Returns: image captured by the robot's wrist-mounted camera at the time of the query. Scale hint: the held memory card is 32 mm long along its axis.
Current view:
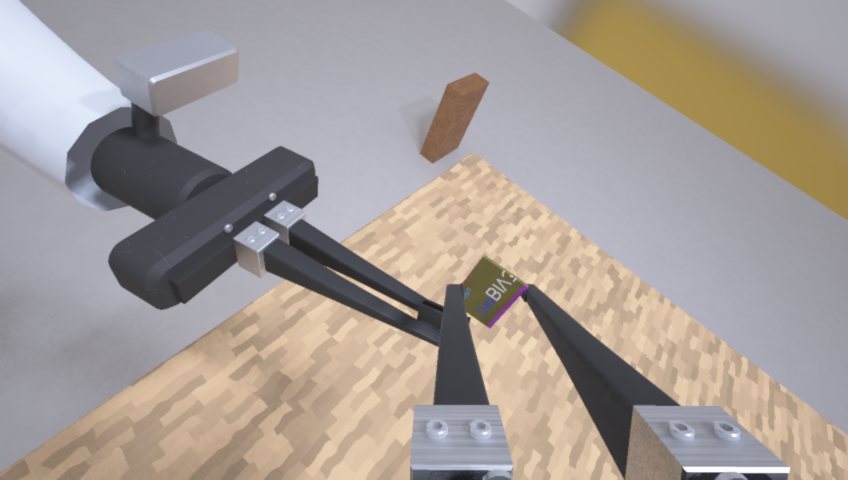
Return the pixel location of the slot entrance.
[444, 310]
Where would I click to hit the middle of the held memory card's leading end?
[469, 313]
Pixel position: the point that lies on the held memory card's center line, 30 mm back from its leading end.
[503, 273]
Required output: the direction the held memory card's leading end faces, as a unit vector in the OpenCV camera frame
[-0.44, 0.70, 0.56]
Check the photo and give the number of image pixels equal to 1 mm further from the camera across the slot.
1.6
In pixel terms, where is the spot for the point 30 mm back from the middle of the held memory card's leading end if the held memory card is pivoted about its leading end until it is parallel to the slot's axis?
[481, 271]
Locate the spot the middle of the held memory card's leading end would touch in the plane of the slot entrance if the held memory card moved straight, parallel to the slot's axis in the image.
[468, 320]
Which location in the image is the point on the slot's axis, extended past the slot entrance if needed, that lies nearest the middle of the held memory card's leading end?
[446, 303]
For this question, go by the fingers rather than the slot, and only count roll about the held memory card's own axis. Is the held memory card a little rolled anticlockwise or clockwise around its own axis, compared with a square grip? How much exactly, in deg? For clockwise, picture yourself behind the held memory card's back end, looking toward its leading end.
clockwise, 23°
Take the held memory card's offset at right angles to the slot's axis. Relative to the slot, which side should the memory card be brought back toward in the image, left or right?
Left
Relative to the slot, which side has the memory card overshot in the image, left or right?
Right
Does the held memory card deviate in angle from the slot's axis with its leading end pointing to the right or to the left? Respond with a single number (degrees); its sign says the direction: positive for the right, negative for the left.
-20
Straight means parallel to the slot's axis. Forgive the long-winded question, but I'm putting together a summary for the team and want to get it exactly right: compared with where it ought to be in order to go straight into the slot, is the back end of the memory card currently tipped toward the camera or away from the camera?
Away
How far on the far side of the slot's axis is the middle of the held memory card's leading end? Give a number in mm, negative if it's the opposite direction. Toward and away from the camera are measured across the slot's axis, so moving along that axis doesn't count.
-2.5
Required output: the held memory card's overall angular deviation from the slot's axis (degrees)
21°
